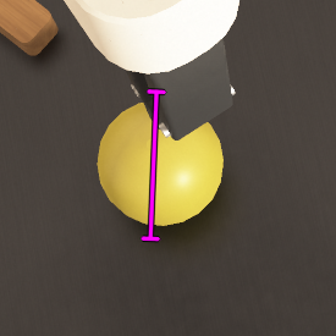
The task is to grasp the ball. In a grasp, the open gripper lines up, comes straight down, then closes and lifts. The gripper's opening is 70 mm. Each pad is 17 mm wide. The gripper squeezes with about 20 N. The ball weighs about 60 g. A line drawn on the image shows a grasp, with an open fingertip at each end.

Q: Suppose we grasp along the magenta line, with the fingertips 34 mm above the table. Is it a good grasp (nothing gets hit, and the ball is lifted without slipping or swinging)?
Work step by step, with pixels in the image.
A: Open fingertips: (150, 238) and (156, 91)
Way in: clear.
The fingers overlap it by 24 mm from their tips.
Width at the pads: 56 mm
Once gripped, the pads press on it about 10° from head-on.
Weight: about 60 g
Center of mass: (160, 162), 3 mm horizontally from the middle of where it's gripped
The pads can hold that.
Answer: Yes
